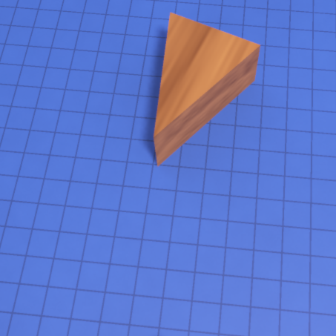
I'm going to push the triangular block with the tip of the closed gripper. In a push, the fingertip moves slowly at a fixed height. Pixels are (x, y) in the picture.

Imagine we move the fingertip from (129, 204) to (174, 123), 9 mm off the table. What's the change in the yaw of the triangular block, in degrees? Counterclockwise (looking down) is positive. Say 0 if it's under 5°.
0
